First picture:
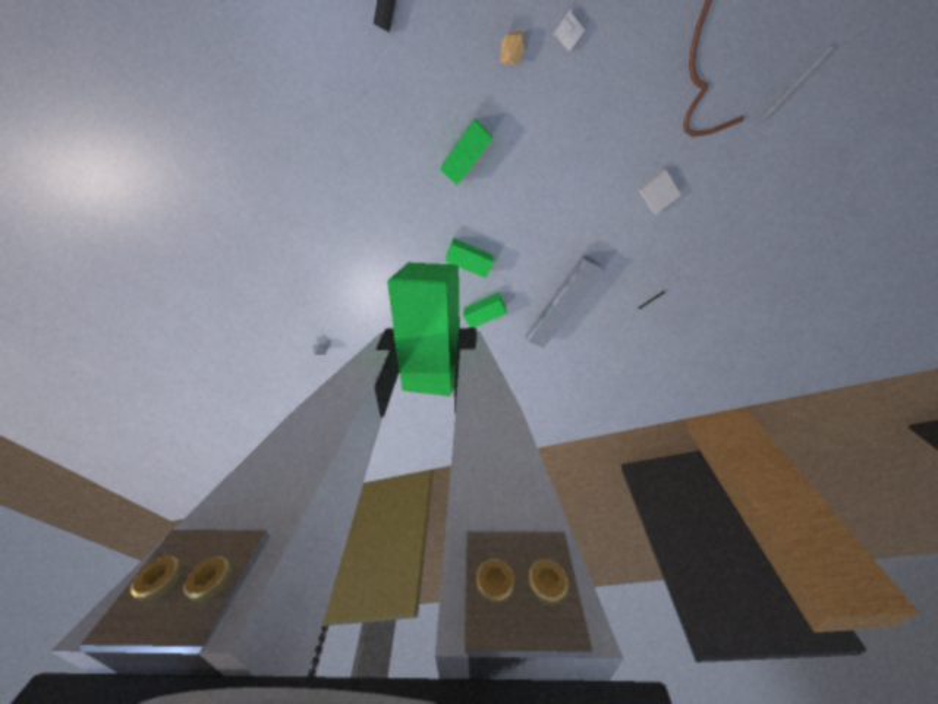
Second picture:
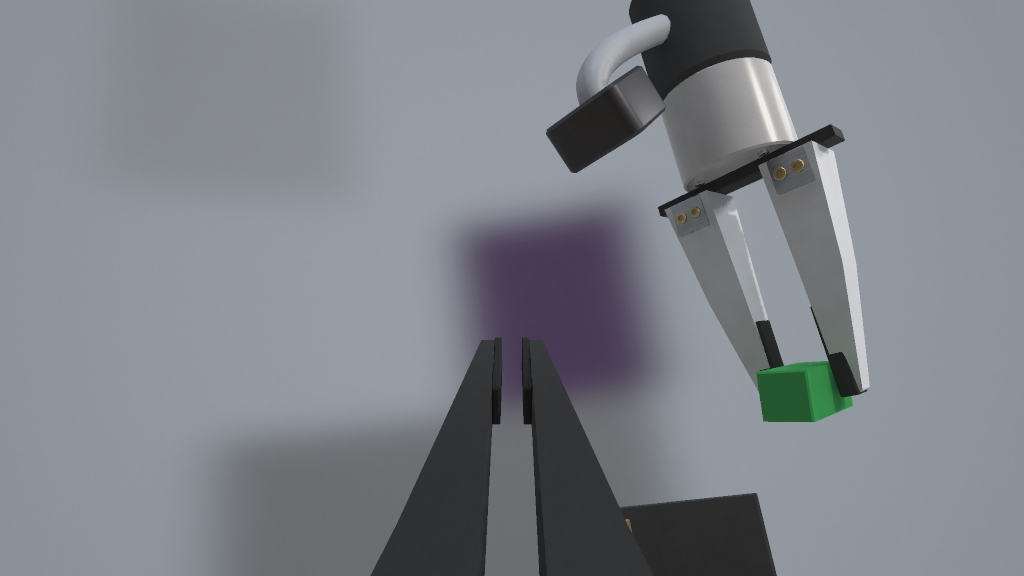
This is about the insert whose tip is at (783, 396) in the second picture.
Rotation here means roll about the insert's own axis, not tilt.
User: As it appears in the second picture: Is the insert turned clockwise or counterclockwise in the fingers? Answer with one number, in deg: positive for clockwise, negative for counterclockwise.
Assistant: 9
